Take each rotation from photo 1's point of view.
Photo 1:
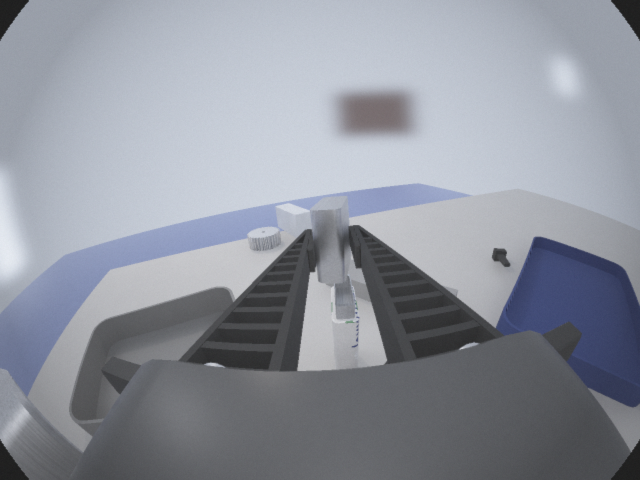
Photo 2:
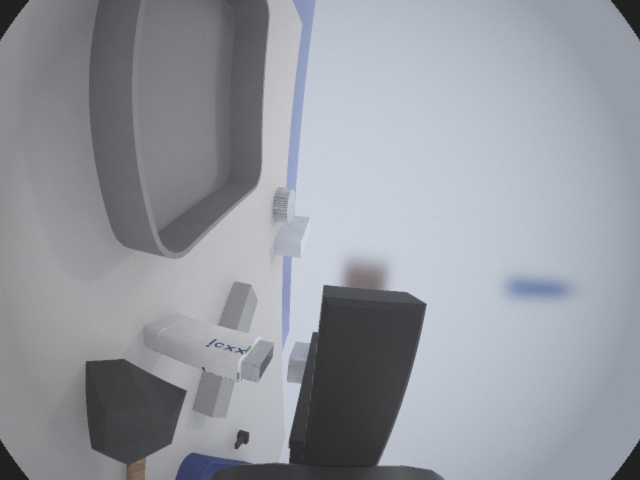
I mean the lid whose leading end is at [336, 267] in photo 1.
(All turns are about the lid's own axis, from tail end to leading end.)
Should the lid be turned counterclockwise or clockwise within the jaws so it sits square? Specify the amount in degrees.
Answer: 11 degrees counterclockwise
